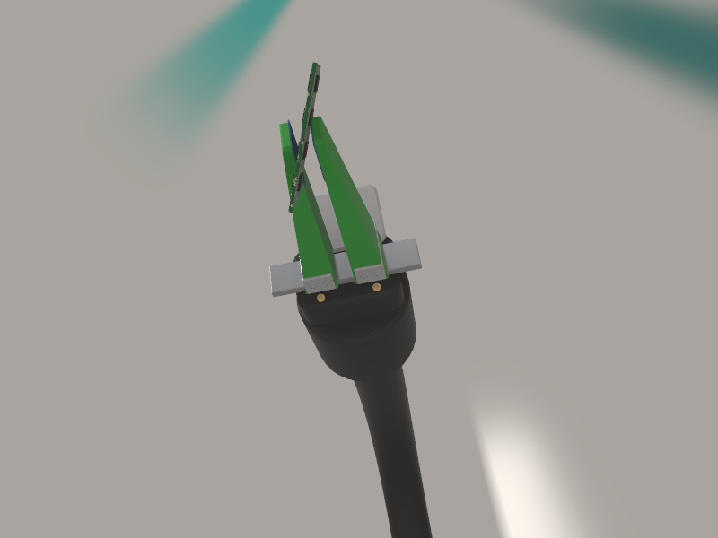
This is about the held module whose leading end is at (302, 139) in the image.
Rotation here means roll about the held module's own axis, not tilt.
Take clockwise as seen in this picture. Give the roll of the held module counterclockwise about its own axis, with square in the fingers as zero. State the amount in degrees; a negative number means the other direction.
-22

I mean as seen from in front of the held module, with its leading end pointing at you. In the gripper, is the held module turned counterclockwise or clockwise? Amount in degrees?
22 degrees clockwise

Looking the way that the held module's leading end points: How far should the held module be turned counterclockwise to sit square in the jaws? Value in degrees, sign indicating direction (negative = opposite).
-22

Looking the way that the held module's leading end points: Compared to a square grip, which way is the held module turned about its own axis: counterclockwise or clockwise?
counterclockwise
